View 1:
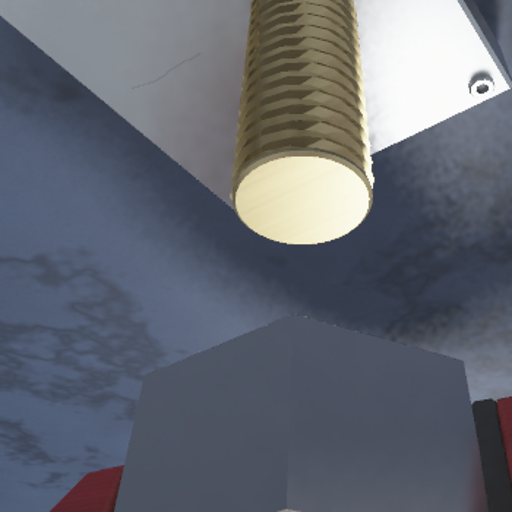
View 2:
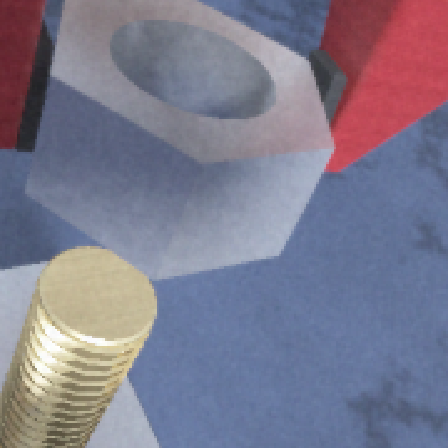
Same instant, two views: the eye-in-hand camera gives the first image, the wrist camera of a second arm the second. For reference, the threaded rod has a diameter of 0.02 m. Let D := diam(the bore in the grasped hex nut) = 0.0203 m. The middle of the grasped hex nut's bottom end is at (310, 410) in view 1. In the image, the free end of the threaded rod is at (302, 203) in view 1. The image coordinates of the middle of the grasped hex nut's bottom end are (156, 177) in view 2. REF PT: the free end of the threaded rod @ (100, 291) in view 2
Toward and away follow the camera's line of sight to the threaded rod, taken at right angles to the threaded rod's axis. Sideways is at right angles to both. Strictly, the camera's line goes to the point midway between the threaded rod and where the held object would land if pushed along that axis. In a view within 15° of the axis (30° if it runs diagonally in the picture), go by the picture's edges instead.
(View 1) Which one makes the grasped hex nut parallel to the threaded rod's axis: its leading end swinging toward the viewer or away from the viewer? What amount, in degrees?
toward, 3°
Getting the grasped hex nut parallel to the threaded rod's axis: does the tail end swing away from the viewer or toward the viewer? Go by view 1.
away
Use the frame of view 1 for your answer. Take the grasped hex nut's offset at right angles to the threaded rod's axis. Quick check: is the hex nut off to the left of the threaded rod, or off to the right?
It's off to the right.
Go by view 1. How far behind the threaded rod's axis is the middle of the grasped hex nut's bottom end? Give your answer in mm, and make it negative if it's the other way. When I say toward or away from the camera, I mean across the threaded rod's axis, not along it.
2.9
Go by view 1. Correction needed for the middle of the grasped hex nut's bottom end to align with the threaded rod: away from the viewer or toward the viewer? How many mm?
toward, 2.9 mm
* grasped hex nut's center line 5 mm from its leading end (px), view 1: (309, 456)
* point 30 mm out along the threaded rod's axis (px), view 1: (301, 420)
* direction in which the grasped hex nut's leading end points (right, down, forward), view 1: [-0.02, -0.67, 0.74]
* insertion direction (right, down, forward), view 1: [-0.03, -0.71, 0.70]
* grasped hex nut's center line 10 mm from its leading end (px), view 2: (178, 114)
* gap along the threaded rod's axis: 27.7 mm
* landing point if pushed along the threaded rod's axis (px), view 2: (102, 307)
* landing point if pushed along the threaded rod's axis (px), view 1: (309, 216)
